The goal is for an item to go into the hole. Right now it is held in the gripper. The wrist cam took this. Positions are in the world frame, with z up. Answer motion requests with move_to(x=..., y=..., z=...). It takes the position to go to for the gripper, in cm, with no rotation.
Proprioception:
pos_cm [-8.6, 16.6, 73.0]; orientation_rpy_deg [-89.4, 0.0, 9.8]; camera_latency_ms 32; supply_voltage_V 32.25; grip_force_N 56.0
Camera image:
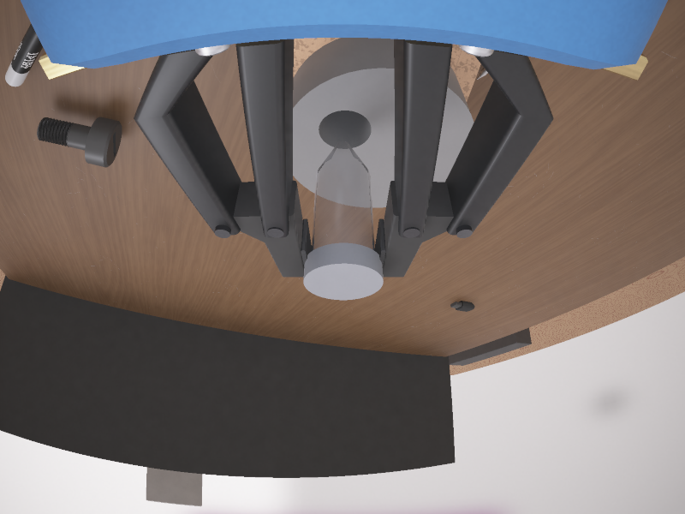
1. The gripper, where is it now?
[-8.6, 16.6, 73.0]

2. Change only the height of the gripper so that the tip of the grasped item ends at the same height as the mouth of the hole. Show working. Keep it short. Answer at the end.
Now at [-8.6, 16.6, 73.0]
Move by [0.0, 0.0, -0.9]
x: -8.6 + 0.0 = -8.6
y: 16.6 + 0.0 = 16.6
z: 73.0 - 0.9 = 72.1
Final answer: move_to(x=-8.6, y=16.6, z=72.1)

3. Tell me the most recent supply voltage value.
32.25 V

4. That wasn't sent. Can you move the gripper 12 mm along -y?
move_to(x=-8.6, y=15.4, z=73.0)
